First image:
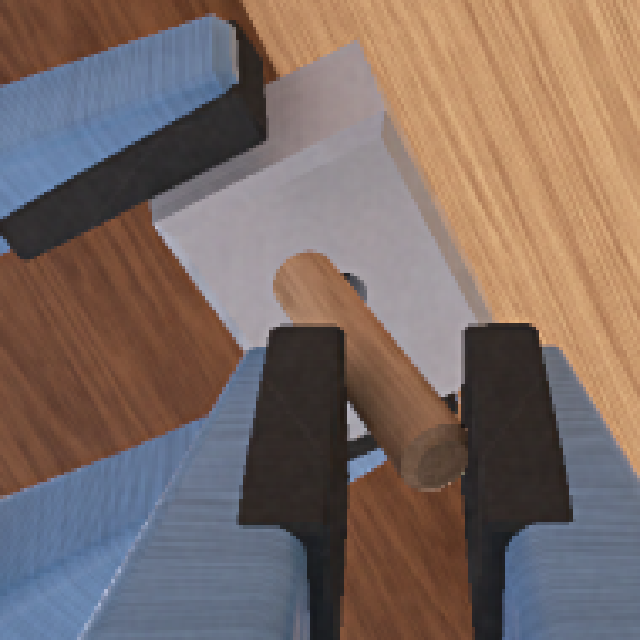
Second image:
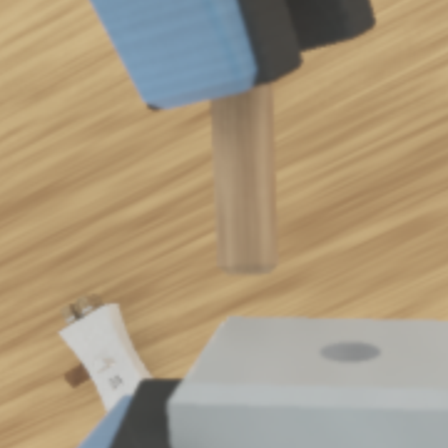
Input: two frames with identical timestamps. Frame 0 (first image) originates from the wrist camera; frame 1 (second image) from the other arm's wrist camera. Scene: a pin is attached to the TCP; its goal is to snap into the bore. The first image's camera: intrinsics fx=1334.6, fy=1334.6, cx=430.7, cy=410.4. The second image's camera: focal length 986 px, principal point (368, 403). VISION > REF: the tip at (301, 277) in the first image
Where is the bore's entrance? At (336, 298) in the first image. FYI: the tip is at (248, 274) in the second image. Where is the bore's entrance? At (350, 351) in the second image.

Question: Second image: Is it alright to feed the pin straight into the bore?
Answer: No. Swing the pin's tail end 13° toward the viewer, pivoting on its tip. Shift the pin 10.4 mm to the right and 1.0 mm toward the viewer. Then guide it straight in.
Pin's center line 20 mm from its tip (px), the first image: (382, 385)
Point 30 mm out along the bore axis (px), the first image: (394, 502)
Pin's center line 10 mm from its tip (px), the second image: (244, 175)
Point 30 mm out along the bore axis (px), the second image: (348, 51)
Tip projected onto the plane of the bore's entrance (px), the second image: (251, 350)
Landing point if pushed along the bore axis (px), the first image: (288, 227)
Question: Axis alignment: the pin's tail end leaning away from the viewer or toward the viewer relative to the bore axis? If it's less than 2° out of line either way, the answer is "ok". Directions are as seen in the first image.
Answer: Toward
